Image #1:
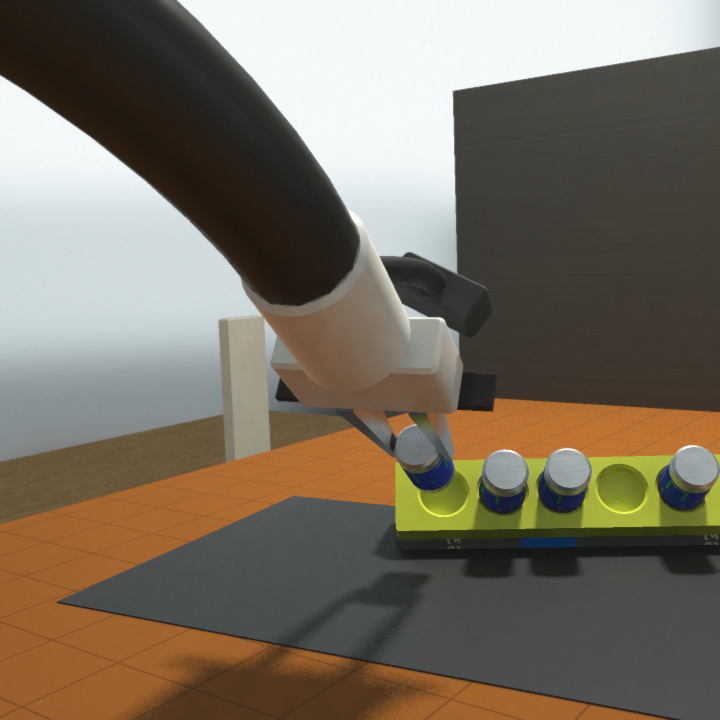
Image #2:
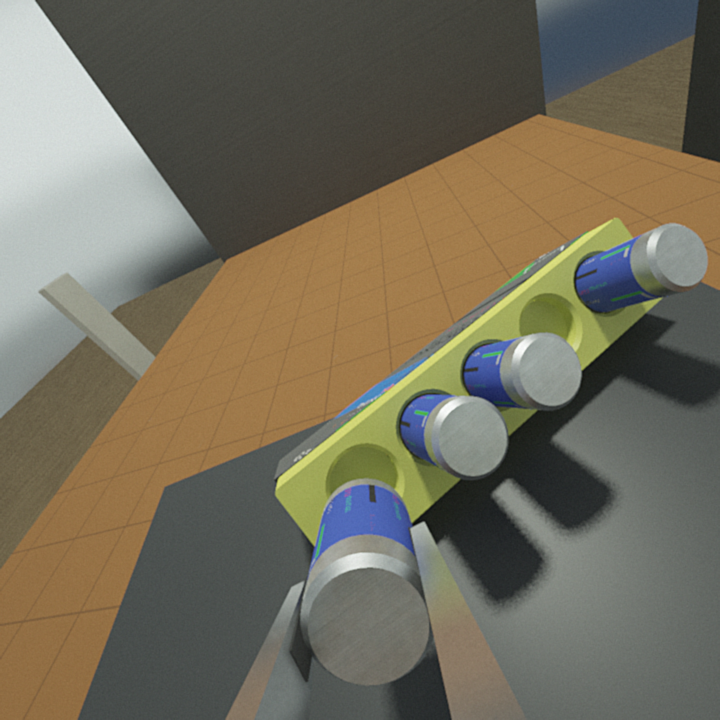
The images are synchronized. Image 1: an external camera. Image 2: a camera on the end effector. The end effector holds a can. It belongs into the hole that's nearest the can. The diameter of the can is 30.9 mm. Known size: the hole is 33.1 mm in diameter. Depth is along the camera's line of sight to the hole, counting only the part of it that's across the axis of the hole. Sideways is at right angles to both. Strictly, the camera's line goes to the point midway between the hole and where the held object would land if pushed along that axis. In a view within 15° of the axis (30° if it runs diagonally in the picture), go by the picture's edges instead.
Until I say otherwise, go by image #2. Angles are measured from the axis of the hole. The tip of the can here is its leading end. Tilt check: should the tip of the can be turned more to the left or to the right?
left
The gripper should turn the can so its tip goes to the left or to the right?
So the tip goes to the left.
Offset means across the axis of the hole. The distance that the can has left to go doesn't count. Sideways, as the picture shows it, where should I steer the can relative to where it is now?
Further right
